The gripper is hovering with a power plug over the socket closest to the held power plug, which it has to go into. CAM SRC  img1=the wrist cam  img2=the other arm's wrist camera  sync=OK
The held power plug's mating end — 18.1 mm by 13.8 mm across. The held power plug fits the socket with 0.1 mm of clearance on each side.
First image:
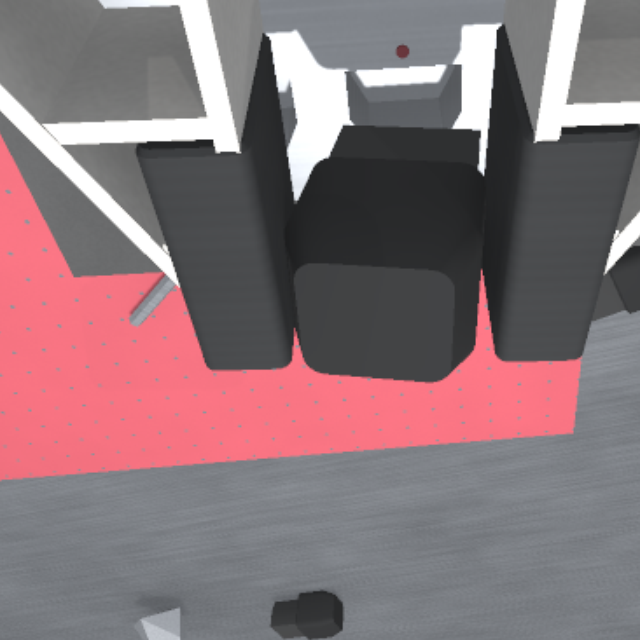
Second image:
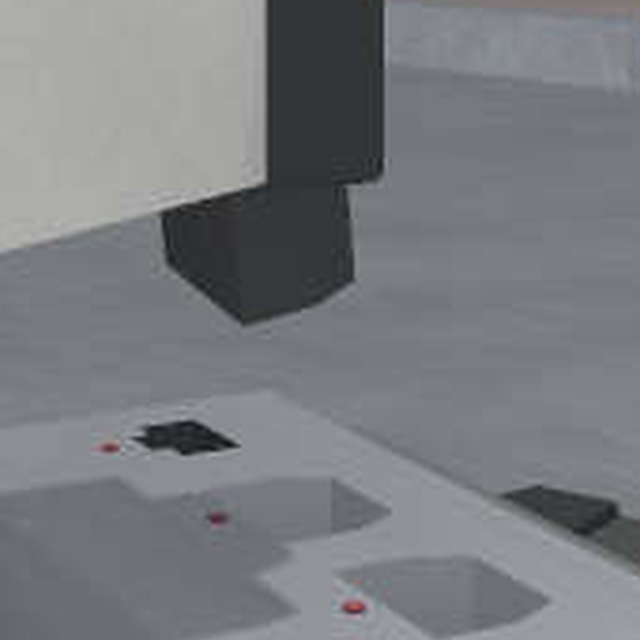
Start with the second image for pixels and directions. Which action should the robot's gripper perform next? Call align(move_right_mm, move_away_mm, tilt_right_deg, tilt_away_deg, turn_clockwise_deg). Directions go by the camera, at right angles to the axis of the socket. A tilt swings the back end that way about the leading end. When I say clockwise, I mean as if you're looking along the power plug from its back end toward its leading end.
align(3.8, 1.9, 4, 12, -2)

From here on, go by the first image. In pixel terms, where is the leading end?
(411,174)

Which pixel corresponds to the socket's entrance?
(404,108)

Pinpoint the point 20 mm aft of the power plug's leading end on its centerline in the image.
(392,253)

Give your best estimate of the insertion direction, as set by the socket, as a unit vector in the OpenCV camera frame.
[-0.01, -0.74, 0.67]

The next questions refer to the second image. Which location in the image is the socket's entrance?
(303,504)

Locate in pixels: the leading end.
(264,278)

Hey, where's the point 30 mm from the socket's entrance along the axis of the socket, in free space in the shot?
(302,217)

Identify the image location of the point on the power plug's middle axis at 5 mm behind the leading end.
(260,232)

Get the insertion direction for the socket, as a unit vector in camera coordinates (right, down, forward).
[0.01, 1.00, 0.10]

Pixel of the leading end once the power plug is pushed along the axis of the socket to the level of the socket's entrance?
(265,510)

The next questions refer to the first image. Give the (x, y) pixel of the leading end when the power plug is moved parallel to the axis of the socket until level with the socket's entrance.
(405,84)
